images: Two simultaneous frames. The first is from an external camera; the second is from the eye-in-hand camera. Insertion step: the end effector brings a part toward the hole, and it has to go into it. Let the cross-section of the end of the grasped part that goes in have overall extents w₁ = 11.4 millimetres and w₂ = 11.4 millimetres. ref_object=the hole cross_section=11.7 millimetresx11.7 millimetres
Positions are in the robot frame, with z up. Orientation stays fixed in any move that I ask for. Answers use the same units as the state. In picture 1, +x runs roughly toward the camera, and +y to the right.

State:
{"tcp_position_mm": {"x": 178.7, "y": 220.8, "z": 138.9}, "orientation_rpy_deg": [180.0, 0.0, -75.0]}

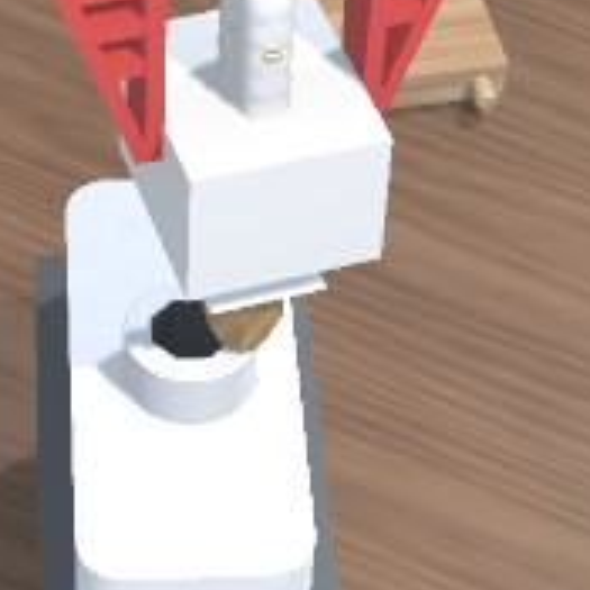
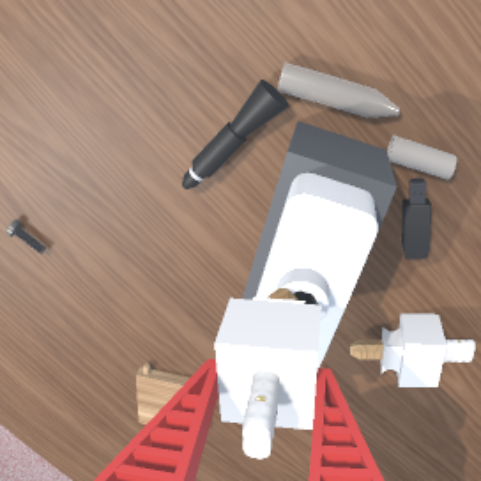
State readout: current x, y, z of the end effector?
{"x": 178.7, "y": 220.8, "z": 138.9}
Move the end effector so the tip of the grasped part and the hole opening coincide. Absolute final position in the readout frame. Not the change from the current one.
{"x": 176.3, "y": 213.0, "z": 138.8}
